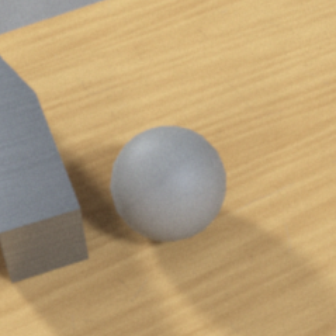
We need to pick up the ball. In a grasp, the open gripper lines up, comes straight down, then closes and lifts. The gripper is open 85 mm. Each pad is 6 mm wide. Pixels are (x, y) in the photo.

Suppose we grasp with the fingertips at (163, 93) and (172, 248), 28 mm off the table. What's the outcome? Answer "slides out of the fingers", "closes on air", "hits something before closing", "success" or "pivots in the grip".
success
